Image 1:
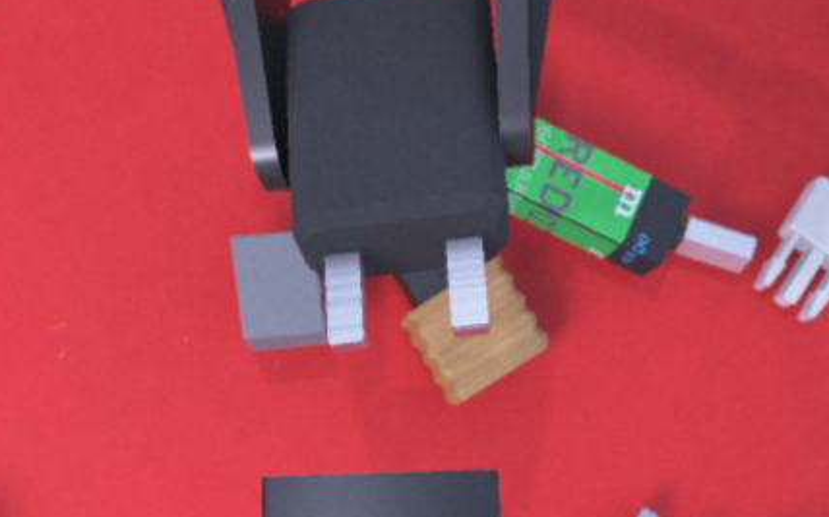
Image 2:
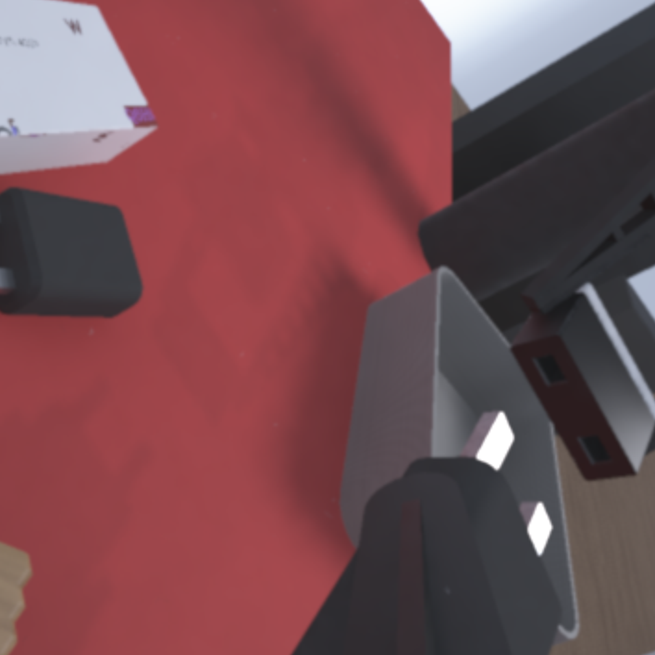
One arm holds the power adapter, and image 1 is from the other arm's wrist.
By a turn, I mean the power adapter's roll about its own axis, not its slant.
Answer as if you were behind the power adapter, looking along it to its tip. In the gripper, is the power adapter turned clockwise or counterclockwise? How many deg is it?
counterclockwise, 6°
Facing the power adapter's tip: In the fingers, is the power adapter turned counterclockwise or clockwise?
clockwise
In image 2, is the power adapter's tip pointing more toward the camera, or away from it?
away
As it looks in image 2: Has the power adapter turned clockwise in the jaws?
no
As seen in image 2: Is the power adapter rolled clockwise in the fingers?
no
